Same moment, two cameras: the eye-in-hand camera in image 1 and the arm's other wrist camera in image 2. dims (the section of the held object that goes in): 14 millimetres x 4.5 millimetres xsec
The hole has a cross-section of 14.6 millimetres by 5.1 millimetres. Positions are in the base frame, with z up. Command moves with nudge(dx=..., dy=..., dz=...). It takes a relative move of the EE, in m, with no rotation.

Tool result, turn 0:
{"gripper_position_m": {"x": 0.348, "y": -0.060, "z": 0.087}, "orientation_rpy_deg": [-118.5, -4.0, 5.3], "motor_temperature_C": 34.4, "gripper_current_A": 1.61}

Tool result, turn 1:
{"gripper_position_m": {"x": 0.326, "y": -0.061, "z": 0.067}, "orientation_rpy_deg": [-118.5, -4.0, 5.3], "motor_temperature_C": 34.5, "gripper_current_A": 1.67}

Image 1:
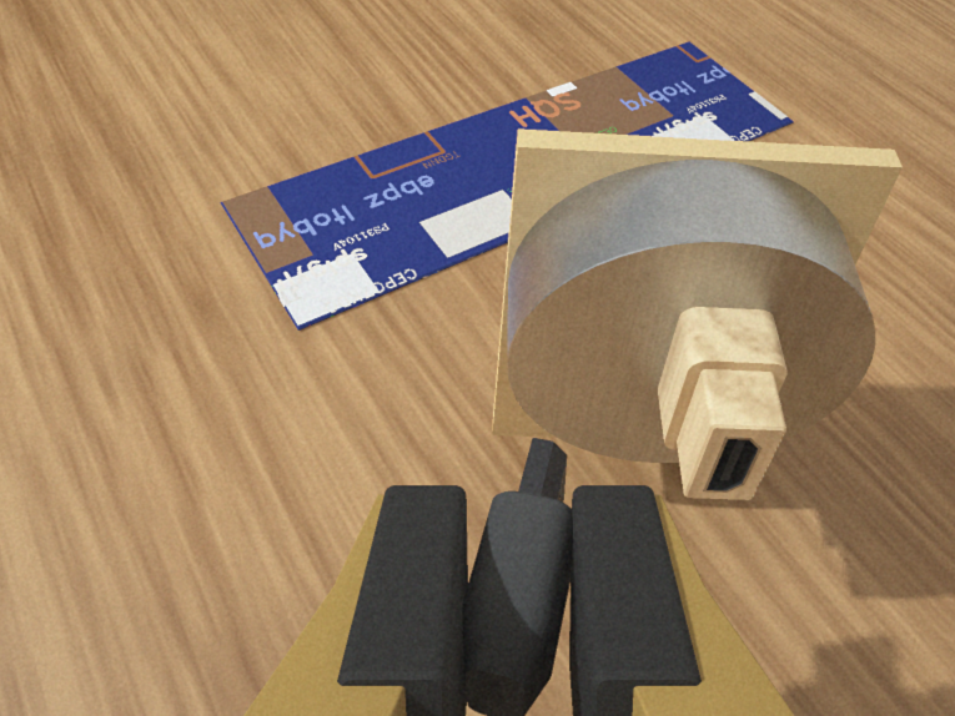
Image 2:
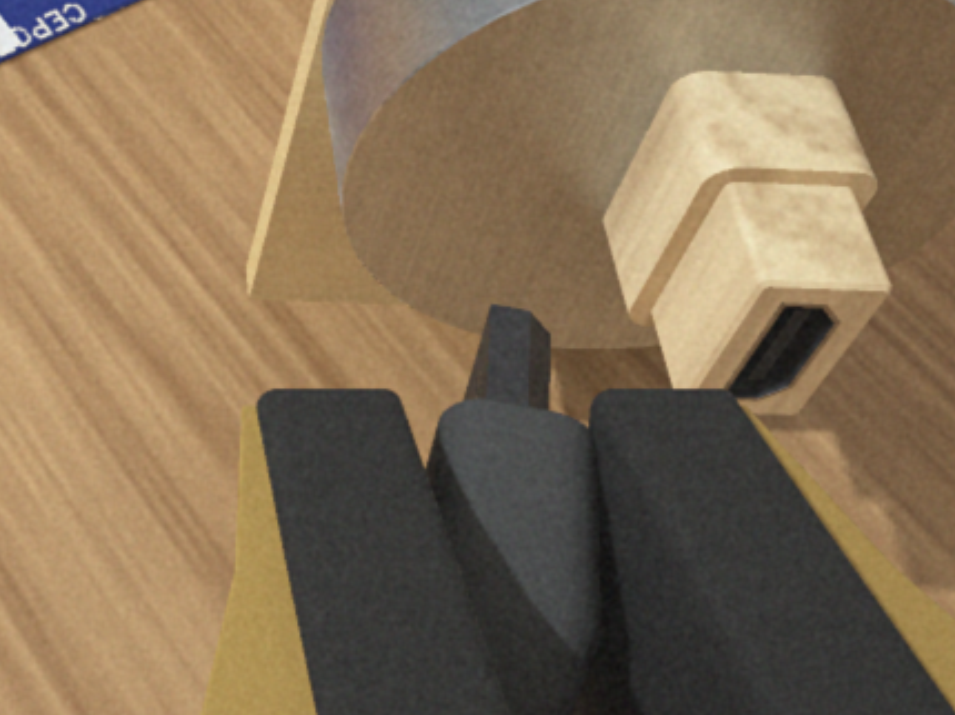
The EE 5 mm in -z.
nudge(dx=0.000, dy=0.000, dz=-0.005)
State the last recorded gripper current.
1.67 A
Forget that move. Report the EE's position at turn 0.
{"x": 0.348, "y": -0.060, "z": 0.087}
